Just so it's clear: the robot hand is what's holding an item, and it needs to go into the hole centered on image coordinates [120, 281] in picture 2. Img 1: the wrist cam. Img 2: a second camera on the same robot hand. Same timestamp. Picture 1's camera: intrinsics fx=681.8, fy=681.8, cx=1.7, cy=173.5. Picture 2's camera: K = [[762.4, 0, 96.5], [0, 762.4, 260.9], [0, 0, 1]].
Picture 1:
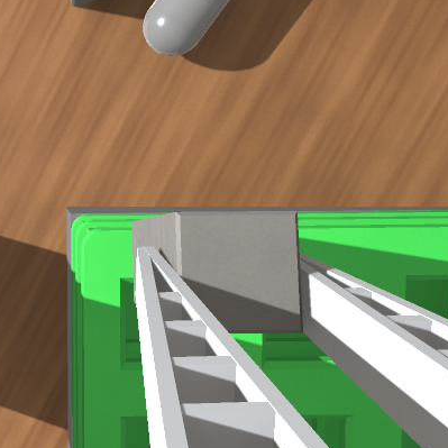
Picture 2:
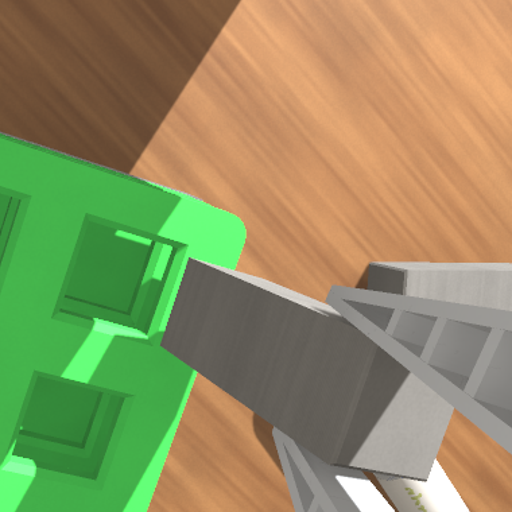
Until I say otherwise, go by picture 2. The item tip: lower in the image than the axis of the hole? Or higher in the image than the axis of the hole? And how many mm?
Lower, 6.0 mm
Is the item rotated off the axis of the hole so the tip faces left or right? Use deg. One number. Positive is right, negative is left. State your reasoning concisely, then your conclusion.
Tip at [211, 310]
50 mm back along its center line: [332, 375]
If it were straight, that would be at [295, 378]
The difference has a component of 39.4 px right
At about 4.63 px/mm, that's 39.4 / 4.63 = 8.5 mm
Its back end leans asin(8.5 / 50) = 10° that way, so its tip points left
=> -10
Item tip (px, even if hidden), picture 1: [173, 261]
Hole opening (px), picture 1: [167, 324]
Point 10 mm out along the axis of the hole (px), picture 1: [175, 333]
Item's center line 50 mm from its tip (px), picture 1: [214, 268]
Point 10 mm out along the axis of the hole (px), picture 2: [128, 290]
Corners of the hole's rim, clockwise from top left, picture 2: [90, 222], [179, 249], [148, 337], [60, 313]
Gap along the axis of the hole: 12.2 mm
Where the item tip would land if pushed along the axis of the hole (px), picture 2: [196, 298]
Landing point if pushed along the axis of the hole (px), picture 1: [163, 254]
